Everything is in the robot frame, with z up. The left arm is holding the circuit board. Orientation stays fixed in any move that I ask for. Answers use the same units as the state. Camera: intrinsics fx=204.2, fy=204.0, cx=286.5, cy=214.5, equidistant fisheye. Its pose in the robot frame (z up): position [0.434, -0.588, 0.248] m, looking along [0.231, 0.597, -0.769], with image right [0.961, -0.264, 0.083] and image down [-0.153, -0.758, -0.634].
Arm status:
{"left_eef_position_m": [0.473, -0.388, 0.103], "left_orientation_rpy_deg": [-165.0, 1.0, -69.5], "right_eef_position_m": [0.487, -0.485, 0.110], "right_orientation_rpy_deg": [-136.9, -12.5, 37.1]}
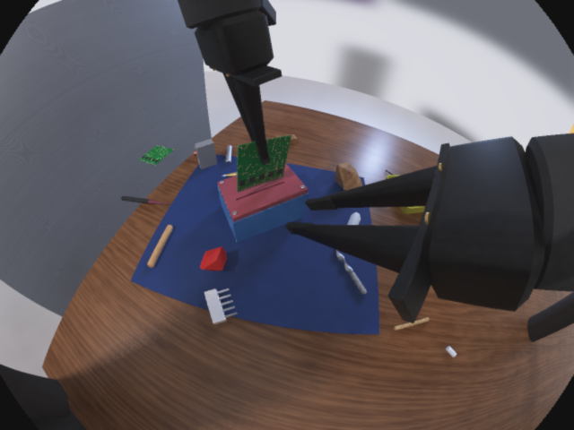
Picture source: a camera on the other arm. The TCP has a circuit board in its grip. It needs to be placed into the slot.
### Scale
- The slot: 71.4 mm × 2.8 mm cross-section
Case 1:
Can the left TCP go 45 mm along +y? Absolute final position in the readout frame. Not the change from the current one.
[0.473, -0.343, 0.103]
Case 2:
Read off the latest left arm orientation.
[-165.0, 1.0, -69.5]
